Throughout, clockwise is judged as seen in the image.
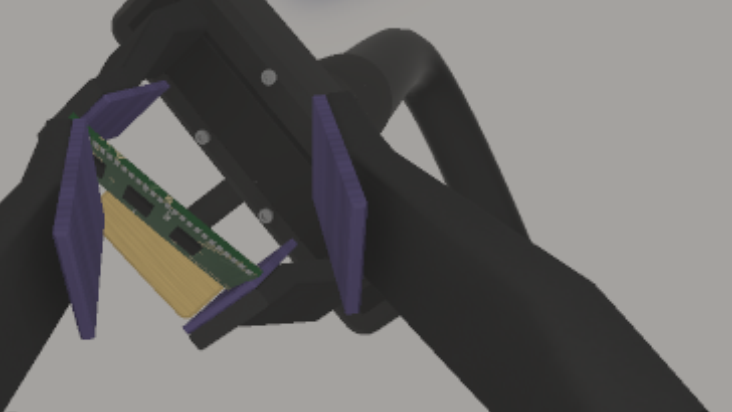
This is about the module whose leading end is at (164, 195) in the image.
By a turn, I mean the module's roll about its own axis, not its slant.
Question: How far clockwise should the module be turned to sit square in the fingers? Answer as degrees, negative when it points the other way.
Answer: 12.7
